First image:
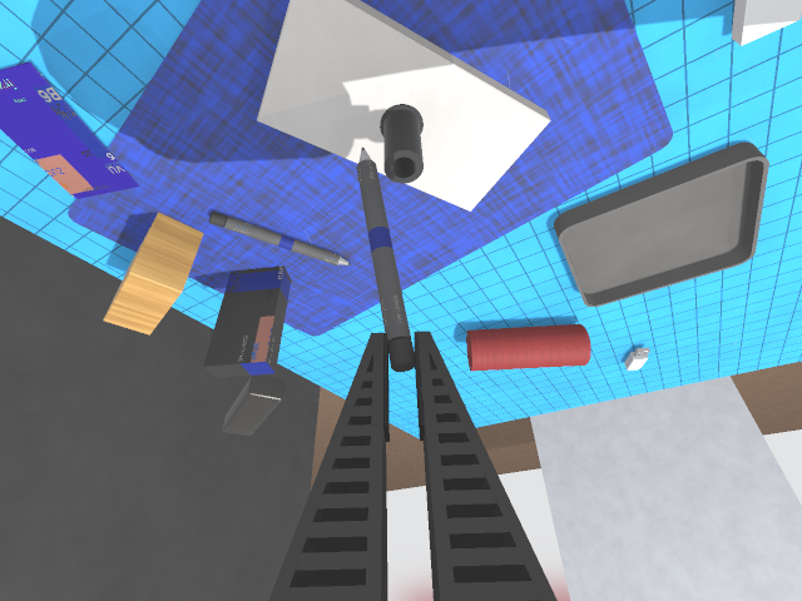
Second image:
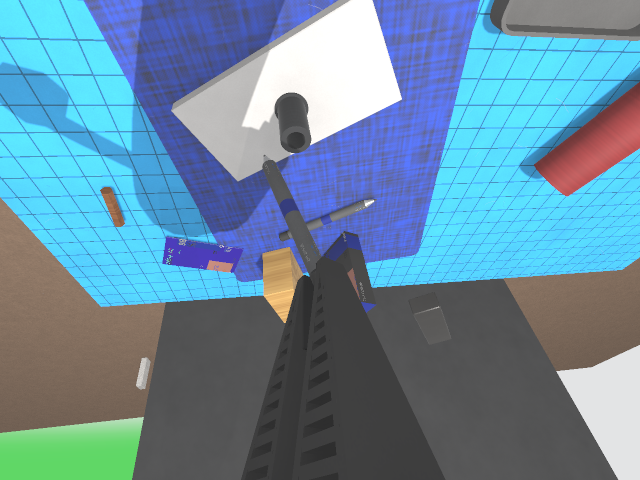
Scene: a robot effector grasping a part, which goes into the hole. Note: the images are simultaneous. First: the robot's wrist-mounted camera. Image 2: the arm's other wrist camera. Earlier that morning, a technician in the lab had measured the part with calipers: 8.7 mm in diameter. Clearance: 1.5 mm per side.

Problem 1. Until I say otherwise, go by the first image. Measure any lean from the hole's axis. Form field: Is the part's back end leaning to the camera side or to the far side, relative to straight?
The back end leans 11° to the far side.
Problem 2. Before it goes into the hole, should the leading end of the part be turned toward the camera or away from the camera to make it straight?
away
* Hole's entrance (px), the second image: (295, 140)
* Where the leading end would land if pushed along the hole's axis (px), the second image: (264, 155)
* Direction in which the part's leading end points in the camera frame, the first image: [-0.17, -0.89, 0.43]
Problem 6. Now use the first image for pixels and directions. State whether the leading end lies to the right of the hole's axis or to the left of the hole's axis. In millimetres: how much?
18.8 mm left
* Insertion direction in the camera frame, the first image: [-0.01, -0.80, 0.60]
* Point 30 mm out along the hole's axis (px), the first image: (406, 211)
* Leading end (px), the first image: (362, 147)
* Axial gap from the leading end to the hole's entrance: 0.3 mm
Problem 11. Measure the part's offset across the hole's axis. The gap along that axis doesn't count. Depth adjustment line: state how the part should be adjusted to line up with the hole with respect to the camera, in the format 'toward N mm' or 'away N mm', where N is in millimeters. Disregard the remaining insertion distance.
away 10.8 mm
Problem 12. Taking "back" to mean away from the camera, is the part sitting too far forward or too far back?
too far forward
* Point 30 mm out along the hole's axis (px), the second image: (300, 172)
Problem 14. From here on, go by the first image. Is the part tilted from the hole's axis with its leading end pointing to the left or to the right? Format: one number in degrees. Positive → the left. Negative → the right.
9
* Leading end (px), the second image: (264, 155)
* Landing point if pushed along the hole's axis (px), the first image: (362, 147)
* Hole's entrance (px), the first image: (403, 167)
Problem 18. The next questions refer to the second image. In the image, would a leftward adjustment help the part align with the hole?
No
